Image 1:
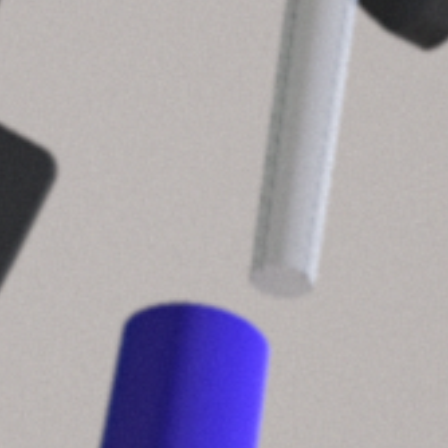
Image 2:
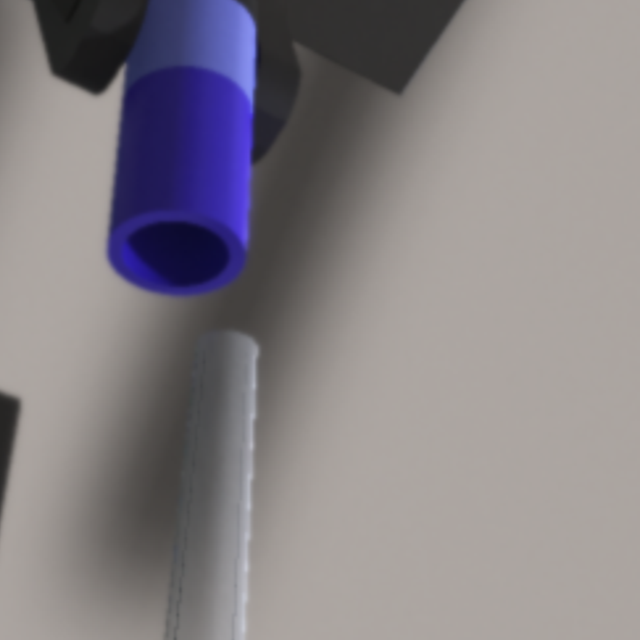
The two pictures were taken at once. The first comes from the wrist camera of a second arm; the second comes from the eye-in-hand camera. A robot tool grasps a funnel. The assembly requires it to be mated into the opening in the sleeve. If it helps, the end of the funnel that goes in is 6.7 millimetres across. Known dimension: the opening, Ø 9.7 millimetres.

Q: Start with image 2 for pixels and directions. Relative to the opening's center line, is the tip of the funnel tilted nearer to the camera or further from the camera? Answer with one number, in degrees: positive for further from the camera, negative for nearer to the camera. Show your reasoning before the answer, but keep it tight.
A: Tip at (226, 345)
20 mm back along its center line: (210, 551)
If it were straight, that would be at (216, 546)
The difference has a component of 6.4 px further from the camera
At about 5.41 px/mm, that's 6.4 / 5.41 = 1.2 mm
Its rear end leans asin(1.2 / 20) = 3° that way, so its tip points nearer to the camera
Answer: -3

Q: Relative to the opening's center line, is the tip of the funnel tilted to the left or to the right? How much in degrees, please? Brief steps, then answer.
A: Tip at (226, 345)
20 mm back along its center line: (210, 551)
If it were straight, that would be at (216, 546)
The difference has a component of 4.8 px to the left
At about 12.1 px/mm, that's 4.8 / 12.1 = 0.4 mm
Its rear end leans asin(0.4 / 20) = 1° that way, so its tip points to the right
Answer: 1° right

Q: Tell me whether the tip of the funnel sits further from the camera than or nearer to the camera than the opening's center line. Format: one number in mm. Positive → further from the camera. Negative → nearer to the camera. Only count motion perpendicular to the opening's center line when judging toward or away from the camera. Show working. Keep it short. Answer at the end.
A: Image 2: tip at (226, 345), opening at (175, 254)
Image 1: tip at (281, 282), opening at (194, 344)
Let g be the gap along the axis, d the offset away from image 2's camera, and s the offset to the right in image 2
s ≈ 5.0 mm
In image 2 it looks 7.7 mm out along the axis: 0.8 g + 0.61 d - 0.01 s = 7.7
In image 1 it looks 6.4 mm across the axis (right is positive): 0.46 d + 0.89 s = 6.4
Solving: g = 6.5 mm, d = 4.2 mm
Answer: 4.2
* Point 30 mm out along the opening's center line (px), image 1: (237, 77)
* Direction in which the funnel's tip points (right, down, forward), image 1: [-0.18, 0.83, -0.53]
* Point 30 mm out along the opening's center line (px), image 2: (153, 557)
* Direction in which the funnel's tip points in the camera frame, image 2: [0.10, -0.88, 0.46]
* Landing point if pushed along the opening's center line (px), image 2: (229, 287)
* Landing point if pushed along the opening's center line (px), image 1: (273, 346)
